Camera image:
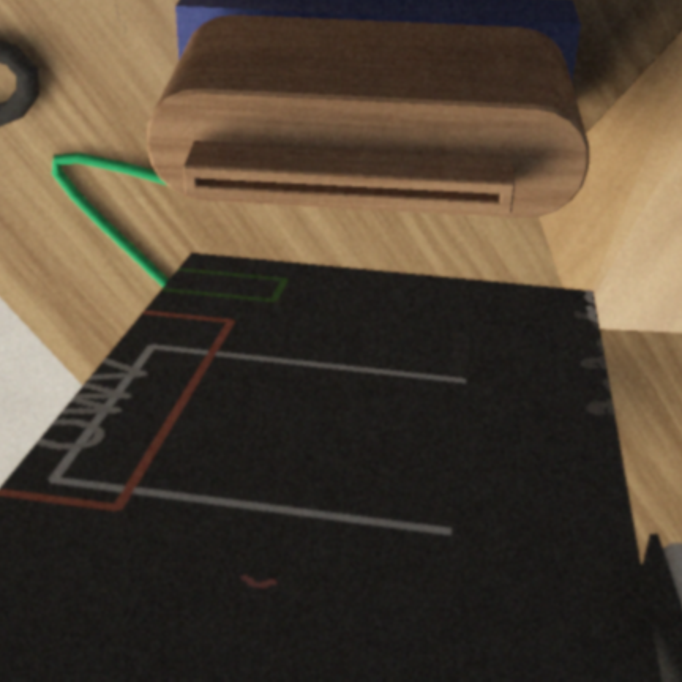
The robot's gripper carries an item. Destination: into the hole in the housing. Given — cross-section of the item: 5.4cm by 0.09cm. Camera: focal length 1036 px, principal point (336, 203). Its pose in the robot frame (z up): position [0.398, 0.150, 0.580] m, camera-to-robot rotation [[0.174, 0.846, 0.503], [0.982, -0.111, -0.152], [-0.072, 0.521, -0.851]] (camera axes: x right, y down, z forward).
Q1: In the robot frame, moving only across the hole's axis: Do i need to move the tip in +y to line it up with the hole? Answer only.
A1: No
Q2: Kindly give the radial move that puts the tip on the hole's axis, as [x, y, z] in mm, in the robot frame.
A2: [13.5, -10.7, 0.0]
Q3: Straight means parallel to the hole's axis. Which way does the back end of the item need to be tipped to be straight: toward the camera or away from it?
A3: The back end needs to be tipped away from the camera.
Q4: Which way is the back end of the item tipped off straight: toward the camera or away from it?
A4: The back end is tipped toward the camera.
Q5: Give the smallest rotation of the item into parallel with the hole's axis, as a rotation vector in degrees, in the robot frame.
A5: [-3, 13, 0]
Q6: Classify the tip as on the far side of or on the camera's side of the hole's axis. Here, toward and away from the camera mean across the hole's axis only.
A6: Camera's side
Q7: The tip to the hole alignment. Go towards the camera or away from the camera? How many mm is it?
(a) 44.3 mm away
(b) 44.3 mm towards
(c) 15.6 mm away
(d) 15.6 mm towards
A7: c
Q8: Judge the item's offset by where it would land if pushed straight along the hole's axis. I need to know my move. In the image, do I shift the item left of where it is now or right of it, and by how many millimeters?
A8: Left of it, 7.2 mm
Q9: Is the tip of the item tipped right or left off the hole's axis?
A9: Right
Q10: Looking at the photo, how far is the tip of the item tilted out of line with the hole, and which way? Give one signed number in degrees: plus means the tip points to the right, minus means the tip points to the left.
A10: 6°
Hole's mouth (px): (347, 190)
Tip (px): (386, 273)
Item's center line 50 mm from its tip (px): (320, 487)
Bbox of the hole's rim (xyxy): [199, 178, 497, 202]
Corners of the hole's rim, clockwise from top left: (199, 178), (497, 194), (496, 202), (199, 187)
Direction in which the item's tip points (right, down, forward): [0.16, -0.32, 0.93]
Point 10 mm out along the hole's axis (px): (343, 220)
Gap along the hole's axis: 46.4 mm
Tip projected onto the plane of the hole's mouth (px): (395, 116)
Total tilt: 14°
